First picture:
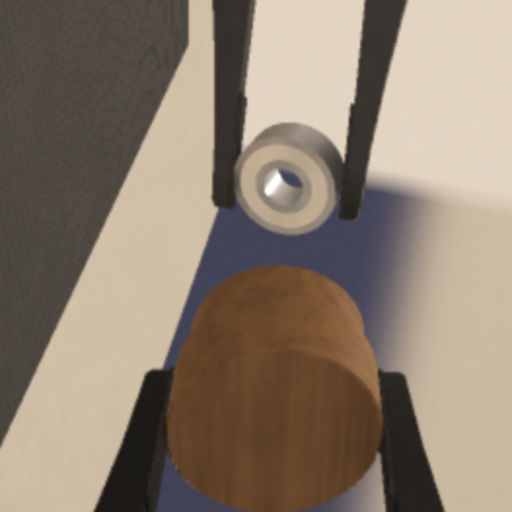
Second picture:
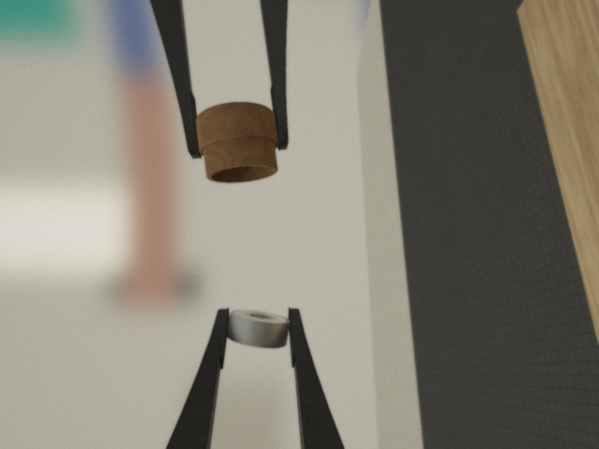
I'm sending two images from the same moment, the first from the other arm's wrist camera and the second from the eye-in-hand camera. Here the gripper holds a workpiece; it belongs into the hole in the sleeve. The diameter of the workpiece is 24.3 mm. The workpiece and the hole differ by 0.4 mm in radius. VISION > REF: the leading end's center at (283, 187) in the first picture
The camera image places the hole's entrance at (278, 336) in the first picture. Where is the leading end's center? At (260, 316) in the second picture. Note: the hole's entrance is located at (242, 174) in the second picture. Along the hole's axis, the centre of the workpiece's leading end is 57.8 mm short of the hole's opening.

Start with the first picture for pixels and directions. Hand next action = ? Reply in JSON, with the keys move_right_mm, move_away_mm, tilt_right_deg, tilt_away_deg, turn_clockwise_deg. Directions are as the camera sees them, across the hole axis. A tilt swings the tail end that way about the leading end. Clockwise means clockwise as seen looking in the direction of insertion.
{"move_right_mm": 0.1, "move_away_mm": -2.8, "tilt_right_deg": -17, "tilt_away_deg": -2, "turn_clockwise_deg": 0}
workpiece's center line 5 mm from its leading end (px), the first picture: (290, 177)
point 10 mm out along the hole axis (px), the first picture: (279, 301)
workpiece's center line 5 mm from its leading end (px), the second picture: (258, 328)
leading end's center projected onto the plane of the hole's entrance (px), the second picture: (243, 176)
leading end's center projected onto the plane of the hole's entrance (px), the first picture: (277, 349)

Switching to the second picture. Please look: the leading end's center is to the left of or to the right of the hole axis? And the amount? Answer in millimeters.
0 mm

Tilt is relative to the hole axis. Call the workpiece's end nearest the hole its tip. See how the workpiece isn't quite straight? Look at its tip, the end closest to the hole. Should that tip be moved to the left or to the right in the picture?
Left

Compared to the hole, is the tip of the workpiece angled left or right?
Right.
